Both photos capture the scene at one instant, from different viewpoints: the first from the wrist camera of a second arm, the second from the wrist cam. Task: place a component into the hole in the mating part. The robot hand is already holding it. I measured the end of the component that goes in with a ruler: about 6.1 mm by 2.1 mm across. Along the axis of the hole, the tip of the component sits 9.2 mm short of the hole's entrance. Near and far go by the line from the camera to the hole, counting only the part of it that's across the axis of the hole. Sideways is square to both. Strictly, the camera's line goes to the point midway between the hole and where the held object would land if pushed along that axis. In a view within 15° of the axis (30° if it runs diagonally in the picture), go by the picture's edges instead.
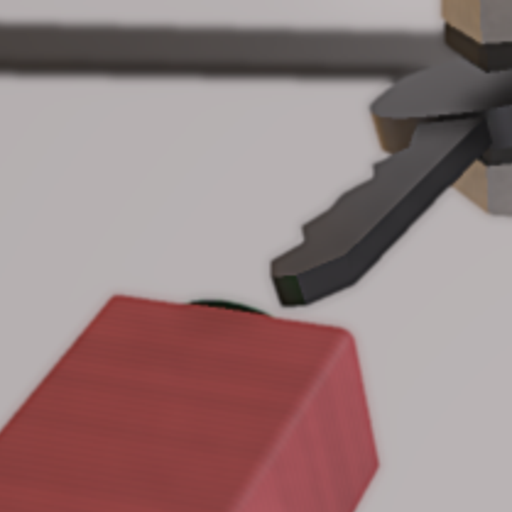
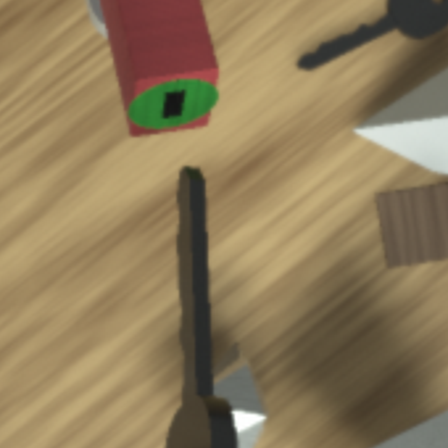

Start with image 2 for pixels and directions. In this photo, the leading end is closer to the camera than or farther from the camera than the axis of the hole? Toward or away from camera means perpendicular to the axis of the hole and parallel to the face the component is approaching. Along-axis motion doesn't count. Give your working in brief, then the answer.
Image 2: leading end at (189, 169), hole at (173, 104)
Image 1: leading end at (288, 292), hole at (248, 386)
Let g be the gap along the axis, d the offset away from image 2's camera, and s the offset to the right in image 2
s ≈ 0.0 mm
In image 2 it looks 8.6 mm out along the axis: 0.87 g + 0.49 d = 8.6
In image 1 it looks -1.2 mm across the axis (right is positive): -0.91 d - 0.41 s = -1.2
Solving: g = 9.1 mm, d = 1.3 mm
So: farther
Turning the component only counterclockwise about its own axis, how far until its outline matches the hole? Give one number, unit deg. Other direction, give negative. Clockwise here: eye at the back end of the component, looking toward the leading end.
13
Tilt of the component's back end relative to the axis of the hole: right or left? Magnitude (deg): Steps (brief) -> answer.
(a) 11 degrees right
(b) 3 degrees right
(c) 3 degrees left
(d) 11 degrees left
Leading end at (189, 169)
30 mm back along its center line: (196, 394)
If it were straight, that would be at (243, 390)
The difference has a component of 46.3 px left
At about 8.46 px/mm, that's 46.3 / 8.46 = 5.5 mm
Its back end leans asin(5.5 / 30) = 11° that way, so its leading end points right
So: d
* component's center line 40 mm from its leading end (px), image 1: (487, 100)
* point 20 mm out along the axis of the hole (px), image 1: (370, 207)
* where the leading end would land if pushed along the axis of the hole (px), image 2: (174, 108)
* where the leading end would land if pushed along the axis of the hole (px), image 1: (227, 379)
